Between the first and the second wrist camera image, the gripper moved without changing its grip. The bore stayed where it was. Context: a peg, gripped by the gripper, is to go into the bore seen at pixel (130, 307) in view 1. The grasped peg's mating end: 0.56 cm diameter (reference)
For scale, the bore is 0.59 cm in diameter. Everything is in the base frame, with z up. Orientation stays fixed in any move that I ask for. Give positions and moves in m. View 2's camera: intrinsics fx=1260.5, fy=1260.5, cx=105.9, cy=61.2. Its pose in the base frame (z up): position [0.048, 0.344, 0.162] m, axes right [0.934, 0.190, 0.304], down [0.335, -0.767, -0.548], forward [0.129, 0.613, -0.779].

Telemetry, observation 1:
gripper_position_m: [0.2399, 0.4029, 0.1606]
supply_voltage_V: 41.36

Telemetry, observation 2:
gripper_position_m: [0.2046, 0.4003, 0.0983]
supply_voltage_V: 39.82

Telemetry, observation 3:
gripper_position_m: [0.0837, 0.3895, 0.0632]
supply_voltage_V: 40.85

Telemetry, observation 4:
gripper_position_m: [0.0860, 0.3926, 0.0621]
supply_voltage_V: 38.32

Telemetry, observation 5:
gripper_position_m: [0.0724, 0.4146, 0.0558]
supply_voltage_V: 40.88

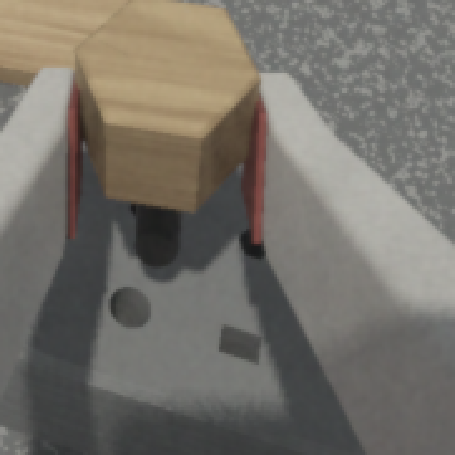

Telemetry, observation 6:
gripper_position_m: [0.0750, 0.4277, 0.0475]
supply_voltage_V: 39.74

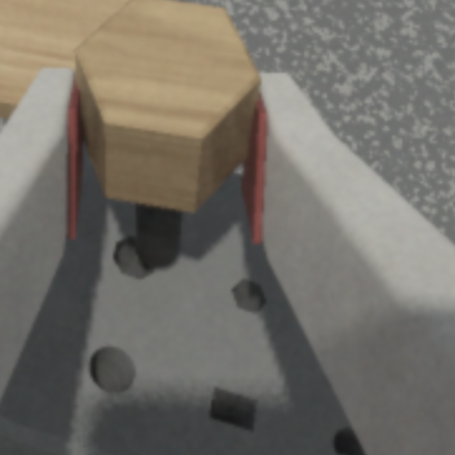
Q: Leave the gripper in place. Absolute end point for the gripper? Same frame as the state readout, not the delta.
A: [0.0750, 0.4277, 0.0475]
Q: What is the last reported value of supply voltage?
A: 39.74 V
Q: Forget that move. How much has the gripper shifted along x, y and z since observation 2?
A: [-0.1296, 0.0274, -0.0508]
